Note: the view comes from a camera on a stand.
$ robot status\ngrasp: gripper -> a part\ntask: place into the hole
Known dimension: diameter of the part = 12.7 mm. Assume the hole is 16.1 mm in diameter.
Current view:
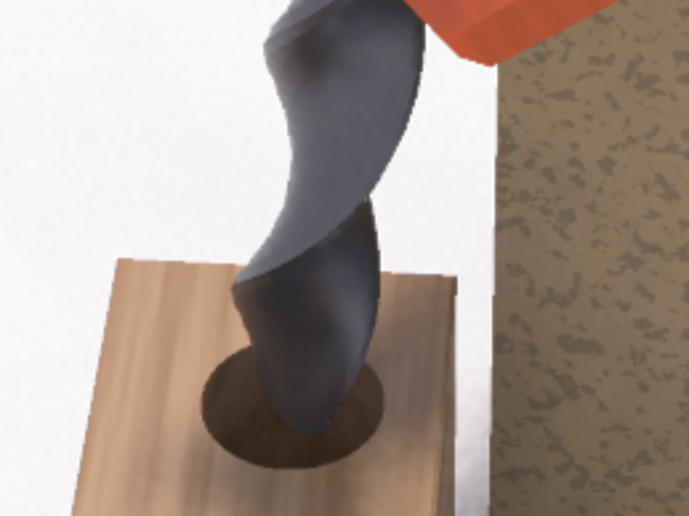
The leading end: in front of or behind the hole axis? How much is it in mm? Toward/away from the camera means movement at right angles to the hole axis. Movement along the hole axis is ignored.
0 mm

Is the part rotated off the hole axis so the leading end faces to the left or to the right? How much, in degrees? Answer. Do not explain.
left, 6.4°

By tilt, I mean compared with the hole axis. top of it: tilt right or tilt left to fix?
left

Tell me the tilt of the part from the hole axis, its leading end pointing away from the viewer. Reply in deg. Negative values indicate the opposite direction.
8.5

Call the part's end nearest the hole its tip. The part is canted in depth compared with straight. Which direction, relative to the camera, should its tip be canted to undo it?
Toward the camera

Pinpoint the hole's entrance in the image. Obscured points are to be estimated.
(293, 402)

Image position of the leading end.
(291, 377)

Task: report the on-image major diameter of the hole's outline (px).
185 px

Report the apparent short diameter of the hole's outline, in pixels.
132 px

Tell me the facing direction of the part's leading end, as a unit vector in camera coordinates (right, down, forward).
[-0.19, 0.58, 0.79]

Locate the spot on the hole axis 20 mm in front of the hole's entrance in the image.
(287, 238)

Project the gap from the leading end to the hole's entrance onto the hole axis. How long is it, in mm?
3 mm

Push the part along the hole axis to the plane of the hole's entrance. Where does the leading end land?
(292, 401)
